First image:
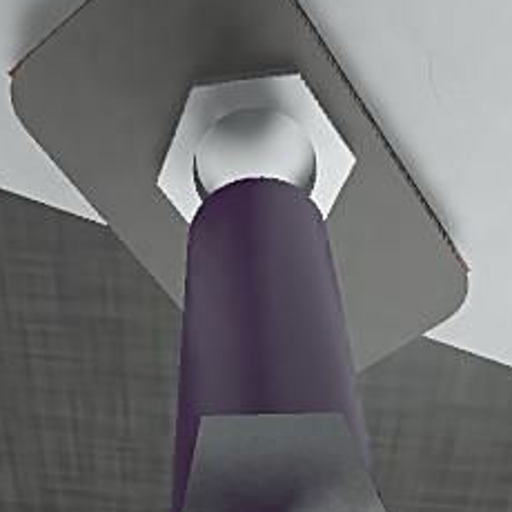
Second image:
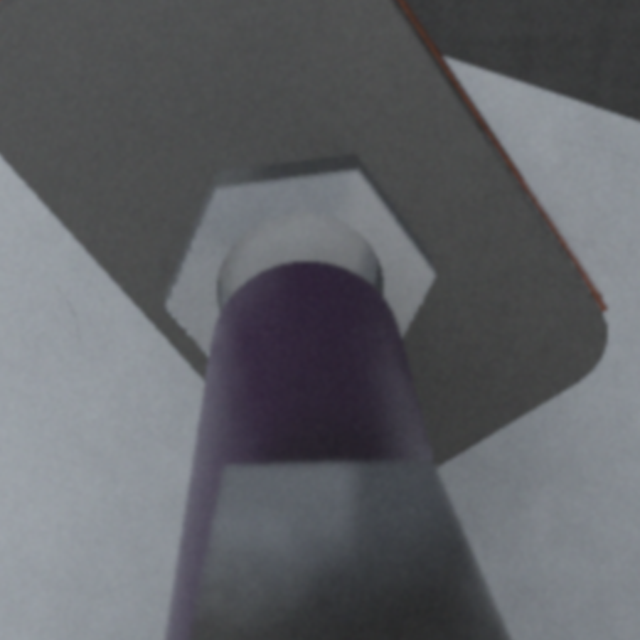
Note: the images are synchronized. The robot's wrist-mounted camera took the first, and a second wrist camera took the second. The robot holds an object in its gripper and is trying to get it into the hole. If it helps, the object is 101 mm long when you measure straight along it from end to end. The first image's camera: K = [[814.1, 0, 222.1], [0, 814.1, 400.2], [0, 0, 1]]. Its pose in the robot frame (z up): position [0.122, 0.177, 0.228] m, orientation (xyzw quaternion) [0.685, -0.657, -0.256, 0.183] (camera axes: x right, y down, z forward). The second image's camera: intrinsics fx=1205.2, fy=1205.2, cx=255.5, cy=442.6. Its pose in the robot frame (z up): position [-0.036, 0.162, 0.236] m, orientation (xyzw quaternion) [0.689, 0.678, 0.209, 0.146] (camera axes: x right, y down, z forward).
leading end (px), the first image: [257, 241]
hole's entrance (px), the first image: [254, 172]
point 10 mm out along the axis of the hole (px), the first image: [254, 184]
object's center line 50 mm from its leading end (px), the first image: [267, 387]
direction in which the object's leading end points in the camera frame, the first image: [0.00, -0.65, 0.76]
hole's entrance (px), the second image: [300, 292]
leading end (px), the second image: [306, 353]
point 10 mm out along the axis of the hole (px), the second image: [302, 316]
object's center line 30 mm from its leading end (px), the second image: [310, 431]
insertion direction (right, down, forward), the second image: [-0.01, -0.54, 0.84]
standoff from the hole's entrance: 33 mm
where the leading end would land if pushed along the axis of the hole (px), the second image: [297, 266]
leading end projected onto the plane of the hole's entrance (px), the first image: [256, 192]
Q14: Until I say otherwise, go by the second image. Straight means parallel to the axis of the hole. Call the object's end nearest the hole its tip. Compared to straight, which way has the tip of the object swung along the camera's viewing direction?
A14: Away from the camera
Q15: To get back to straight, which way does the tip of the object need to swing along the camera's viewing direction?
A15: Toward the camera
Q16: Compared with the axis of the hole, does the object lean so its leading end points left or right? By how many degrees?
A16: right, 1 degree
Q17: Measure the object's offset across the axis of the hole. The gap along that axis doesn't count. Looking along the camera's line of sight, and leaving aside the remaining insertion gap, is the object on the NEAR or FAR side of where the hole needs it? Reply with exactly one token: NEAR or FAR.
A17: NEAR
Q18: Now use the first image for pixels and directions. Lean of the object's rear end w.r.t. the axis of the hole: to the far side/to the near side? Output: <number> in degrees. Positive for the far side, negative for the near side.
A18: 8
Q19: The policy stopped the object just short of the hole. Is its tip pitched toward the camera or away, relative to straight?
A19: Its tip is pitched toward the camera.
